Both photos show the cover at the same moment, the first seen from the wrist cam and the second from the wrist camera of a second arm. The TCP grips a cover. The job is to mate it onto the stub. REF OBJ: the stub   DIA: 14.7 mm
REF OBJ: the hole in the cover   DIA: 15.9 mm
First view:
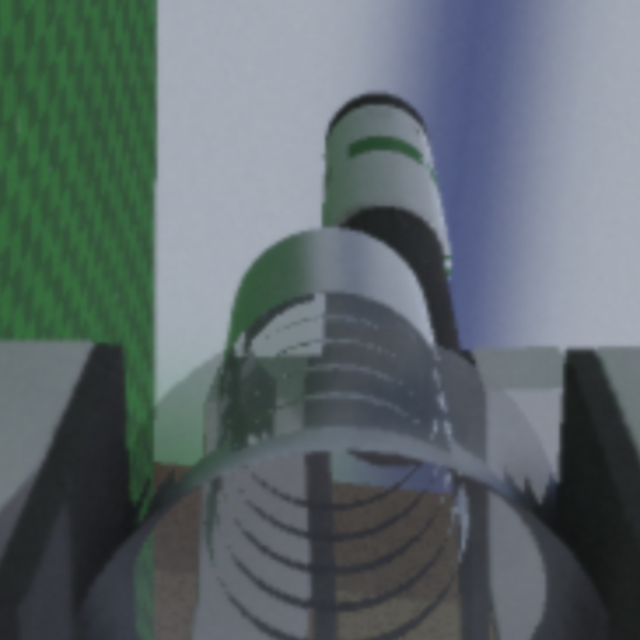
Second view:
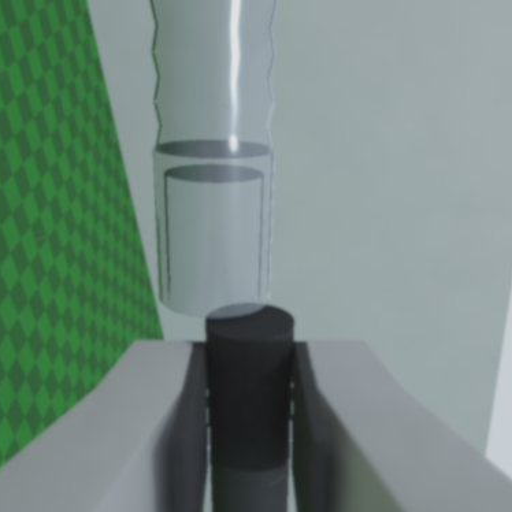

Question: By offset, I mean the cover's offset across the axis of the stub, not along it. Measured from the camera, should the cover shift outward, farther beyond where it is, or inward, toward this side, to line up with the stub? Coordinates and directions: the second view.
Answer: Inward

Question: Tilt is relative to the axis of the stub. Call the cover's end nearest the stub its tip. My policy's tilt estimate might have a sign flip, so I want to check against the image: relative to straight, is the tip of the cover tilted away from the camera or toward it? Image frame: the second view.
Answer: The tip is tilted toward the camera.

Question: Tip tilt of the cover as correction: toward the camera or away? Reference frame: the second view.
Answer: As correction, the tip should be tilted 2° away from the camera.

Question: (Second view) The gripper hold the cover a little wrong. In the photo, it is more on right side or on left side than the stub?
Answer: Left side
